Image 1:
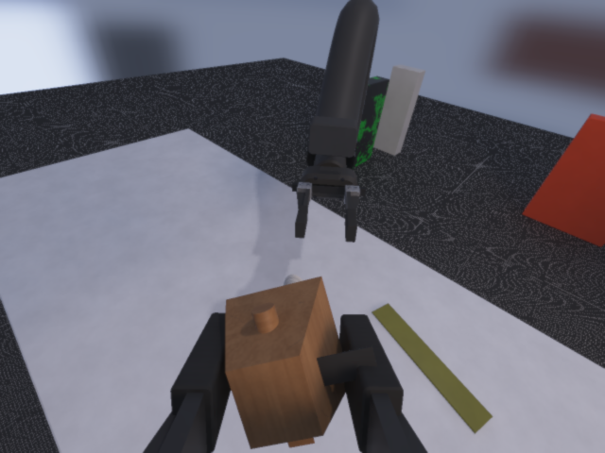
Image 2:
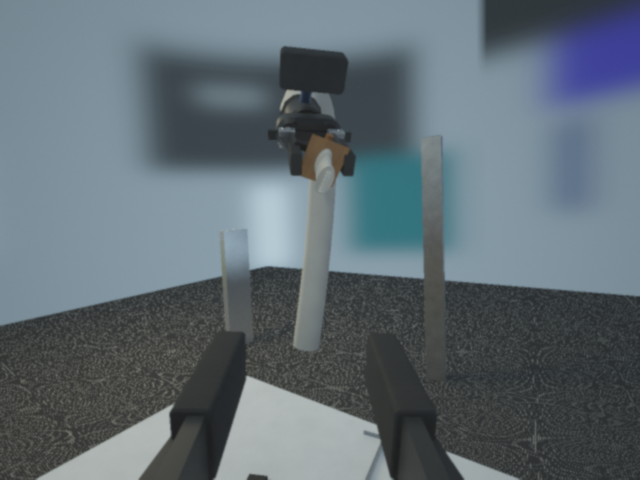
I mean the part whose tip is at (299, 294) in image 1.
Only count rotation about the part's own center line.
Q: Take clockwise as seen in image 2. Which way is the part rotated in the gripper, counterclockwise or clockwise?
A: clockwise
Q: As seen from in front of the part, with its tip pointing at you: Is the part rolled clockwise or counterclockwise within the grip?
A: clockwise
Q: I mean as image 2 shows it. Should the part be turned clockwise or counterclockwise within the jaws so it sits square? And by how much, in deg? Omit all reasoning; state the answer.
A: counterclockwise, 17.2 deg
